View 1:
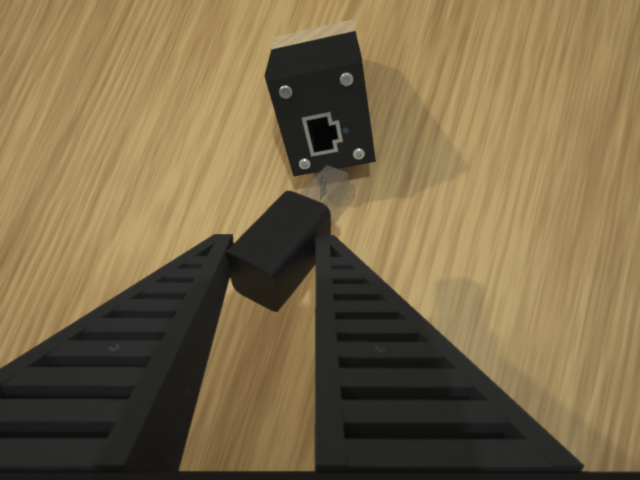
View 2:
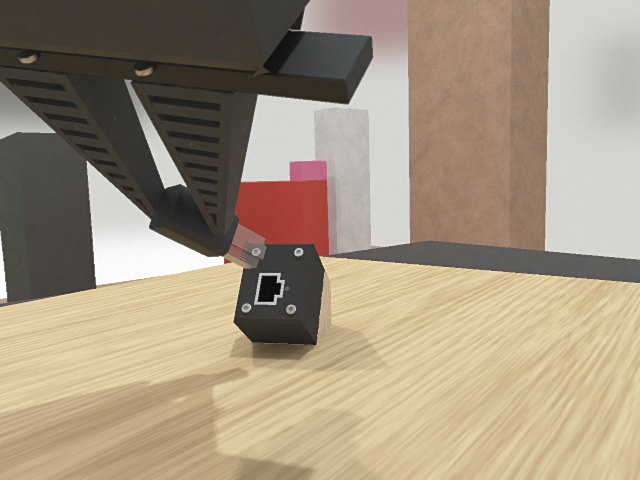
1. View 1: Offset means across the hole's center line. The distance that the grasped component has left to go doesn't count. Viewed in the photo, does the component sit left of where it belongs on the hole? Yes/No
No
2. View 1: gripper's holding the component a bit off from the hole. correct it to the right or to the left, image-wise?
to the left
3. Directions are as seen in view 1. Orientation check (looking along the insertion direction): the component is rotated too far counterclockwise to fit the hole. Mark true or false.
False
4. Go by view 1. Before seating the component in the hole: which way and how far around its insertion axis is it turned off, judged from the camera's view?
clockwise 12°
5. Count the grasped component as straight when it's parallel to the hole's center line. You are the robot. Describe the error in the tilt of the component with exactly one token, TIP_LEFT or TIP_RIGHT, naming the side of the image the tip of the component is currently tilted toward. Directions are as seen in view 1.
TIP_RIGHT
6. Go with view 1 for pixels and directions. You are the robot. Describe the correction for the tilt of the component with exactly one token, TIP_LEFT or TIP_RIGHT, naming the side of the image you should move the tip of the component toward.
TIP_LEFT
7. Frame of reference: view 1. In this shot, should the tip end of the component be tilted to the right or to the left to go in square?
It should be tilted to the left.
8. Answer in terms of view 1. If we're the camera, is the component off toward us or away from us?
toward us
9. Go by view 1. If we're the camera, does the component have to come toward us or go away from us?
away from us
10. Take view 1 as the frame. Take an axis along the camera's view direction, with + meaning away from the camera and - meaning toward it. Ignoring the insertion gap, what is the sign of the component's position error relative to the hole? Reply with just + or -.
-
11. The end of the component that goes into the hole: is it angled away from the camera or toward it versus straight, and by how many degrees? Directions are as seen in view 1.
Toward the camera, 6°
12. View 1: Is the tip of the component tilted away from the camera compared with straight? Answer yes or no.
no
